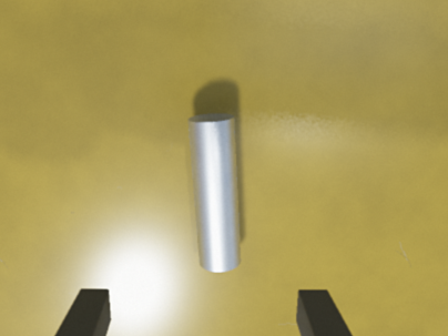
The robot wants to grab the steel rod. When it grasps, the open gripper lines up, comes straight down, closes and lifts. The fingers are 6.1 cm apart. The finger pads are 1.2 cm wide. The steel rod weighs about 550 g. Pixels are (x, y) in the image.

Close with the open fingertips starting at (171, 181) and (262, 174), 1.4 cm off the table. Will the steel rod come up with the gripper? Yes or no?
Yes
